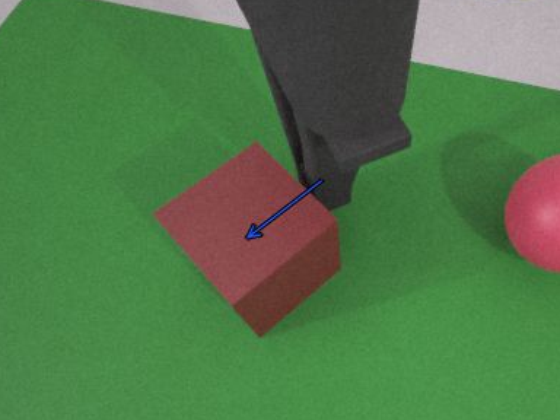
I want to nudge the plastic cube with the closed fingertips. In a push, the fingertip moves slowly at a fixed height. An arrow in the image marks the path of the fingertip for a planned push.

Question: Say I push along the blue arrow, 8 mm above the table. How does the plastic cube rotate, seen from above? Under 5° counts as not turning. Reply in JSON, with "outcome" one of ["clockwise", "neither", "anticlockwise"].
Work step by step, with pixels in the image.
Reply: The push goes from [321, 180] to [248, 237].
In the image, it goes mostly left.
The center of mass is at [258, 244]. Projected to the push's height, it's at [265, 259].
The push's line passes above the center of mass.
Pushing left, above the center of mass, turns it counterclockwise.
Answer: {"outcome": "anticlockwise"}
